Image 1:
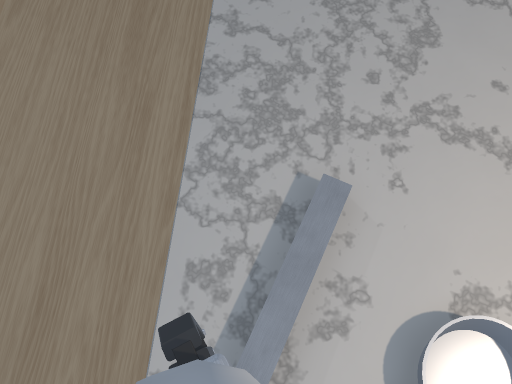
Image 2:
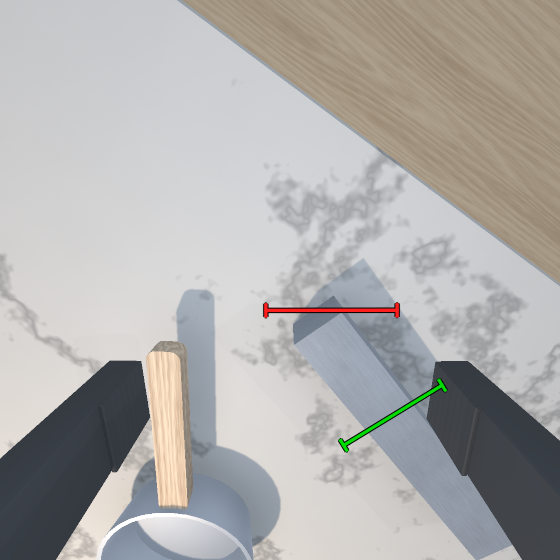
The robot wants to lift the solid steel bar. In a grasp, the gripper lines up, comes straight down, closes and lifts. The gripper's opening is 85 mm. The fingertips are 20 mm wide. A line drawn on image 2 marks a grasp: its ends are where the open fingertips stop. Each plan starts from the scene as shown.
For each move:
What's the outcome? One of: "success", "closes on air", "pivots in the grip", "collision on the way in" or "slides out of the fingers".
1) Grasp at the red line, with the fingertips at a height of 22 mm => slides out of the fingers
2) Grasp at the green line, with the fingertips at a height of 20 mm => pivots in the grip
